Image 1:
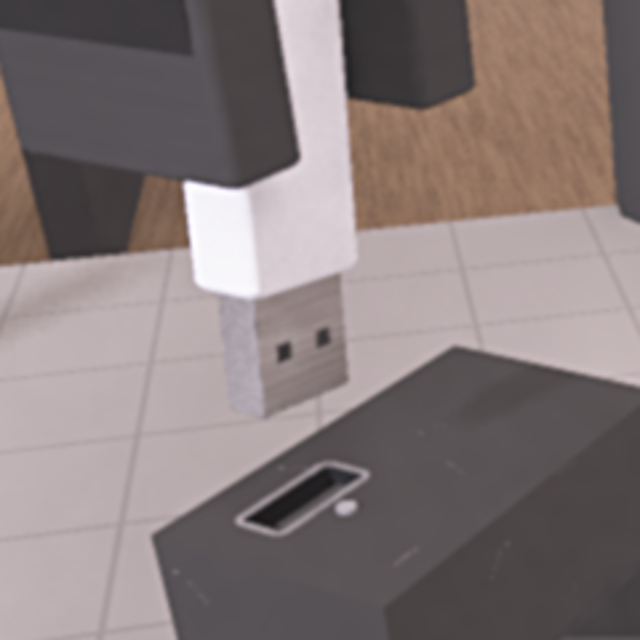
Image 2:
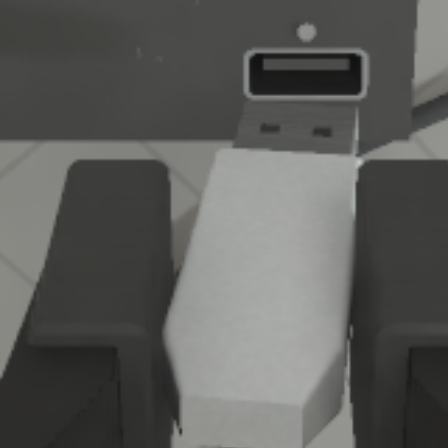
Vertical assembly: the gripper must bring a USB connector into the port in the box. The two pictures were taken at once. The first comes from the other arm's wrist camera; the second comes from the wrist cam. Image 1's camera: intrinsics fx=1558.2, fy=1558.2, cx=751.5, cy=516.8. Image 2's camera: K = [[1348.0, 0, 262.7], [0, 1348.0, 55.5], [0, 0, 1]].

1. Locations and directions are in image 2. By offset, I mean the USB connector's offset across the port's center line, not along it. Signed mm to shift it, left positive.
-0.8 mm

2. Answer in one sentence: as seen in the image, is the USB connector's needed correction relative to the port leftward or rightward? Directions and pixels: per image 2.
Its needed correction is rightward.

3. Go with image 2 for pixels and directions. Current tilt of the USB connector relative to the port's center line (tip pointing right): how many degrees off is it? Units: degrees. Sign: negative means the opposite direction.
+7

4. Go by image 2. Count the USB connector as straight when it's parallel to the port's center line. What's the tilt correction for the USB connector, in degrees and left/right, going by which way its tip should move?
7° left
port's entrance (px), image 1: [304, 497]
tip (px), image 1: [291, 396]
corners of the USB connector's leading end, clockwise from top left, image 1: [228, 410], [315, 375], [350, 383], [264, 419]
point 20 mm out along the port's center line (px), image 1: [269, 313]
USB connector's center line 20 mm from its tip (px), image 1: [271, 191]
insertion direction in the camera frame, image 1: [0.02, 0.86, 0.51]
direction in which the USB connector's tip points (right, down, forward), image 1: [-0.03, 0.91, 0.41]
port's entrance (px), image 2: [305, 74]
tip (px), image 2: [301, 122]
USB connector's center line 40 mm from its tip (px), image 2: [252, 370]
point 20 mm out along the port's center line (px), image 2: [311, 166]
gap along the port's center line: 10.9 mm
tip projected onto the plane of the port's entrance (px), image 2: [298, 74]
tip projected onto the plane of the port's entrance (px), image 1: [309, 493]

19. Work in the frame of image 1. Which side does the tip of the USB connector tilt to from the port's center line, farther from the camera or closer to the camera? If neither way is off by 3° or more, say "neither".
closer

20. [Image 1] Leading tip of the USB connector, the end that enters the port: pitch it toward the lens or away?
Away
